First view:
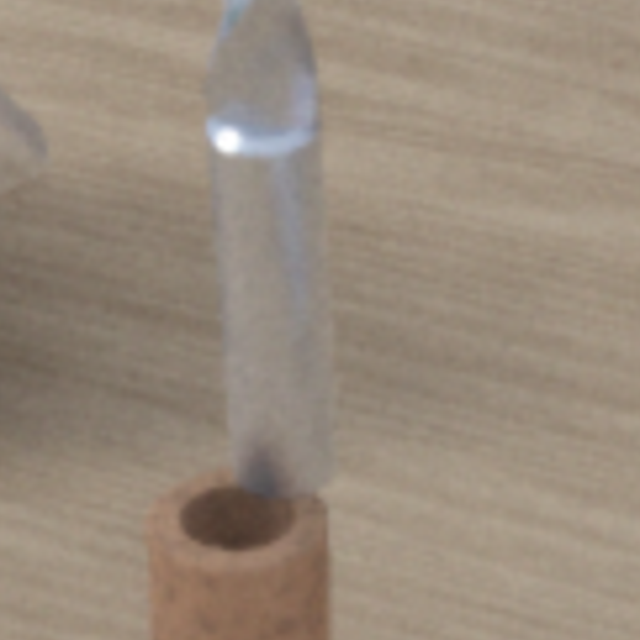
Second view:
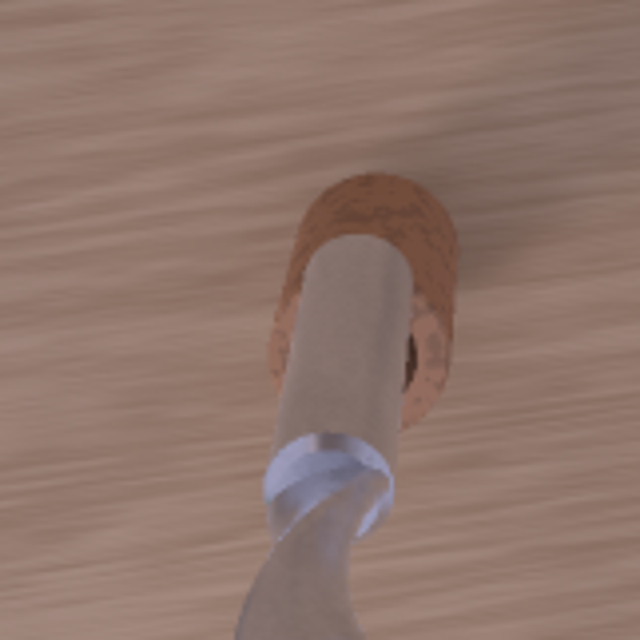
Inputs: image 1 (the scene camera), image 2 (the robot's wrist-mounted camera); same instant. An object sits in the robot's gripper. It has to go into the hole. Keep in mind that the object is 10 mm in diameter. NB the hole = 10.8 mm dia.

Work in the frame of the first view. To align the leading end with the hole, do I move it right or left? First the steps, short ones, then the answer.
Leading end at x=285, y=474, hole at x=237, y=517
Gap along the axis ≈ 0.4 mm
Pushed straight in, it lands at x=286, y=478
Its miss has a component of 49.8 px right
Scale that way ≈ 10.75 px/mm
Offset = 49.8 / 10.75 = 4.6 mm
Answer: Left
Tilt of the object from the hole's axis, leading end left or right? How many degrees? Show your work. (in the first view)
Leading end at x=285, y=474
30 mm back along its center line: x=269, y=206
If it were straight, that would be at x=280, y=196
The difference has a component of 11.6 px left
At about 11.27 px/mm, that's 11.6 / 11.27 = 1.0 mm
Its rear end leans asin(1.0 / 30) = 2° that way, so its leading end points right
Answer: 2 deg right
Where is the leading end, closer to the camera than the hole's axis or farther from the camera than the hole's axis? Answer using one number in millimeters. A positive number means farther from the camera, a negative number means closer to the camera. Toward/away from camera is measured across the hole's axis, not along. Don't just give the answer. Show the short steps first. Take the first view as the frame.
The first view: leading end at x=285, y=474, hole at x=237, y=517
The second view: leading end at x=359, y=279, hole at x=359, y=358
Let g be the gap along the axis, d the offset away from the first view's camera, and s the offset to the right in the first view
s ≈ 4.6 mm
In the first view it looks 3.9 mm out along the axis: 0.82 g + 0.57 d = 3.9
In the second view it looks -7.0 mm out along the axis: 0.39 g - 0.65 d - 0.65 s = -7.0
Solving: g = 0.3 mm, d = 6.4 mm
Answer: 6.4
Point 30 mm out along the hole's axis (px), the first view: x=228, y=237
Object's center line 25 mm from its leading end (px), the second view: x=340, y=407
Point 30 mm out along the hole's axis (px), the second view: x=334, y=502
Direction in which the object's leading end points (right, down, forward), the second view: [-0.02, -0.27, 0.96]
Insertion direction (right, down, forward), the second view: [-0.01, -0.21, 0.98]
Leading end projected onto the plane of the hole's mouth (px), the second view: x=359, y=278
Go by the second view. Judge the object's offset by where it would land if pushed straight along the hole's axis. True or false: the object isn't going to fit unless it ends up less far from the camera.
False
